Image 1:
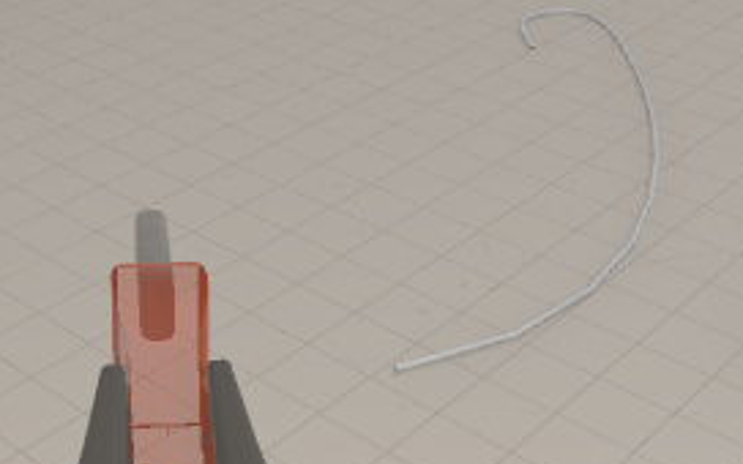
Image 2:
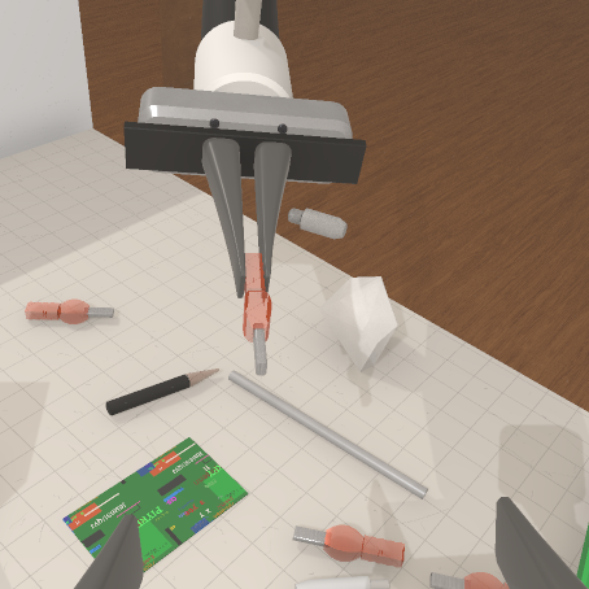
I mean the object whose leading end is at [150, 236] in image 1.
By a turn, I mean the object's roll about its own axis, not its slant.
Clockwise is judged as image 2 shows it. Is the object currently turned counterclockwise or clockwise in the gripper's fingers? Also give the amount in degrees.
Counterclockwise, 2 deg

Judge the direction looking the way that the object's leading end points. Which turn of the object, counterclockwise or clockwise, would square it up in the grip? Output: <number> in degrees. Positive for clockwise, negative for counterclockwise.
-2

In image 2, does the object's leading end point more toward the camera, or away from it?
Toward
